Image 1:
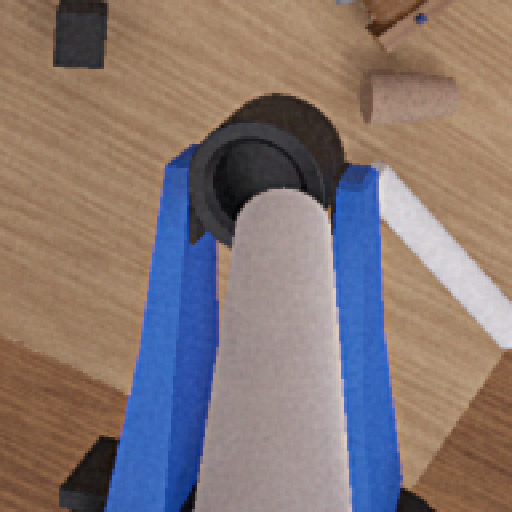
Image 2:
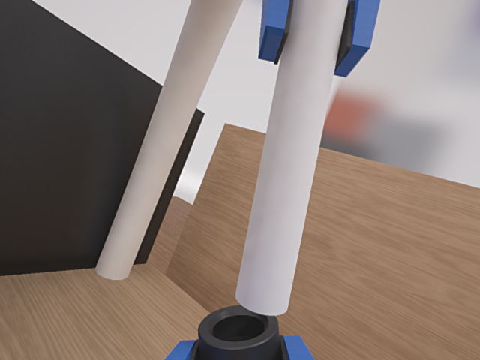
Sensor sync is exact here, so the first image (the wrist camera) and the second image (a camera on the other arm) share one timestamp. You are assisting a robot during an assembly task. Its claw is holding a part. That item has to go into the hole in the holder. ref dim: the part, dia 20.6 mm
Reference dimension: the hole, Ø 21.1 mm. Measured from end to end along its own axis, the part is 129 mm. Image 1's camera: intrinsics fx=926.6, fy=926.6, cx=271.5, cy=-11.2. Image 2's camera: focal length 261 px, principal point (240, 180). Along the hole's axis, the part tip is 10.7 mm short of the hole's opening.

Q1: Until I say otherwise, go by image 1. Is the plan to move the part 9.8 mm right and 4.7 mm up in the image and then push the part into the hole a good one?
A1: No. That move goes the wrong way. Tilt the part's rear end 15 deg left and 3 deg up in the image, pivoting on its leading end. Move the part 9.8 mm left and 4.7 mm up in the image. Then slide it straight in.
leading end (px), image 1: (283, 233)
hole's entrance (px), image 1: (254, 189)
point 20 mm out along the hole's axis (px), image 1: (225, 224)
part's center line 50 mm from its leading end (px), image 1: (277, 377)
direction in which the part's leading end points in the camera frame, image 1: [0.03, -0.20, 0.98]
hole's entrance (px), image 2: (238, 323)
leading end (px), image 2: (261, 300)
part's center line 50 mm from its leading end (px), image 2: (285, 173)
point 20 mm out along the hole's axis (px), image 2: (234, 273)
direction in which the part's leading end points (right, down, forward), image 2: [-0.19, 0.98, 0.03]
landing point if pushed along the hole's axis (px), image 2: (263, 327)
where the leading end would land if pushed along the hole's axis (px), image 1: (295, 214)

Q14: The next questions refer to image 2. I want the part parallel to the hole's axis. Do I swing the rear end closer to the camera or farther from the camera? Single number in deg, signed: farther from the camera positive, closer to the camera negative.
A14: +3

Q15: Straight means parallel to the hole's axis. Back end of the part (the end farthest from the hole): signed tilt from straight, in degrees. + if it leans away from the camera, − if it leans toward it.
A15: -3°
